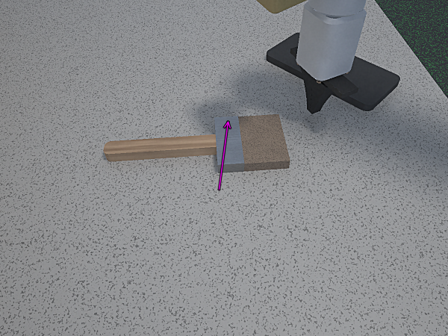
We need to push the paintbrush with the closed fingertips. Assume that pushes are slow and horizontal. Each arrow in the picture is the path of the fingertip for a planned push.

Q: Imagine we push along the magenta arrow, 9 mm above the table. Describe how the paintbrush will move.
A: It slides, and turns counterclockwise by about 30° (seen from above).
